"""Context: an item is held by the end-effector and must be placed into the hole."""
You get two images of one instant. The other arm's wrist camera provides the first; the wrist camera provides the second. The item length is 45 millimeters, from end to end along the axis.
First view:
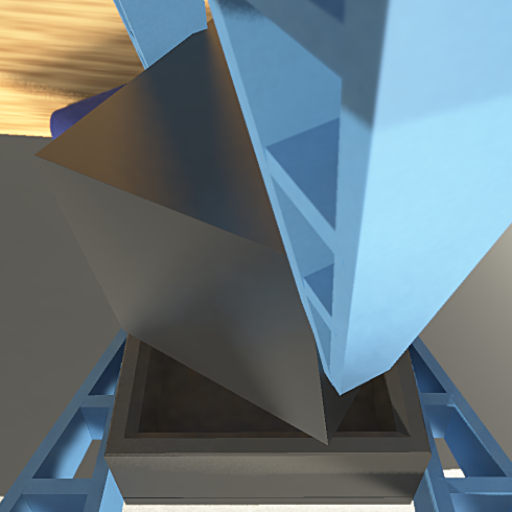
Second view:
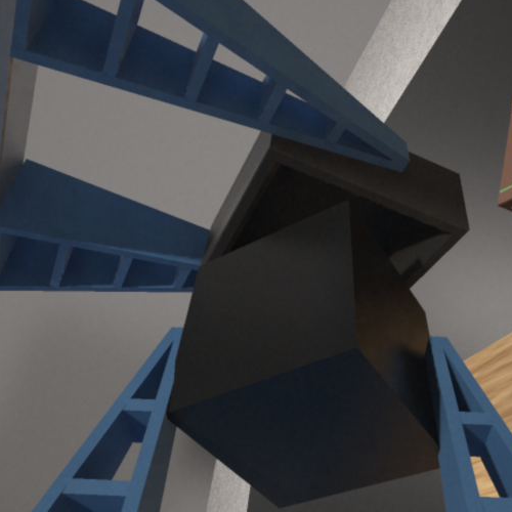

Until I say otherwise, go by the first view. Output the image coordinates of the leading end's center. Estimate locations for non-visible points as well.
(281, 290)

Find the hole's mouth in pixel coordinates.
(265, 318)

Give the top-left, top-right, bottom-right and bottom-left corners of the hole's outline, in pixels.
(165, 238), (362, 235), (398, 426), (136, 427)

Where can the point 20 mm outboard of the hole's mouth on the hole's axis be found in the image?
(264, 256)

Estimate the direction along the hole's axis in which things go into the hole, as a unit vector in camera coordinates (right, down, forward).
[0.02, 0.73, 0.68]

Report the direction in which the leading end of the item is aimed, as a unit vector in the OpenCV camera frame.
[0.14, 0.73, 0.67]

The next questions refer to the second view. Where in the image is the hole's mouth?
(322, 256)

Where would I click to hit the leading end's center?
(314, 289)

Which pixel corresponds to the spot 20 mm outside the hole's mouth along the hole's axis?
(318, 313)

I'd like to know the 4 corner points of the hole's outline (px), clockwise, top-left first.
(280, 169), (442, 235), (355, 324), (217, 275)

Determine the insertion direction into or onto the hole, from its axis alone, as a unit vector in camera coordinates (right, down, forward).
[0.09, -0.69, 0.72]

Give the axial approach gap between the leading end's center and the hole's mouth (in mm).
9.8 mm

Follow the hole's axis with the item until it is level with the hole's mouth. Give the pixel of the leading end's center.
(316, 263)

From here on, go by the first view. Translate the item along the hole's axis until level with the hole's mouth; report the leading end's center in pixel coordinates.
(280, 319)

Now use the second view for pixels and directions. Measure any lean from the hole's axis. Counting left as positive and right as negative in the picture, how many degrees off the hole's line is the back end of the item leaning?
-3°

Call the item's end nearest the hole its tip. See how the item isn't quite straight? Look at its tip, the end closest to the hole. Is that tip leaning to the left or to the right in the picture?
Left

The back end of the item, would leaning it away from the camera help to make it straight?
Yes

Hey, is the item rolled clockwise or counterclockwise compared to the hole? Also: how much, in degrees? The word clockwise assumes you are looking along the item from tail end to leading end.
Clockwise, 33°

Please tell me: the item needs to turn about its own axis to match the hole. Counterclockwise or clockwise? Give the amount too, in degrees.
Counterclockwise, 33°

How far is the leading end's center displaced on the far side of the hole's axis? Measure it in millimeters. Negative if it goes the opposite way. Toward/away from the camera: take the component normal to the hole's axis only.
3.0

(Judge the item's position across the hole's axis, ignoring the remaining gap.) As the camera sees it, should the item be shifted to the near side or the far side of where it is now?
the near side

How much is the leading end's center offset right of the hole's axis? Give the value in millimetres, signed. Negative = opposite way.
-1.6

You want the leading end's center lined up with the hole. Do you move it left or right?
Right

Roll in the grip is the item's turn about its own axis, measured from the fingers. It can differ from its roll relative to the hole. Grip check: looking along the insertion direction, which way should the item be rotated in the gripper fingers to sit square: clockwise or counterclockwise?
Clockwise

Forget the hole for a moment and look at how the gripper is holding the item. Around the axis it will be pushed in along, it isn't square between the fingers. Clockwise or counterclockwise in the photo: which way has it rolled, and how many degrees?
counterclockwise, 32 degrees
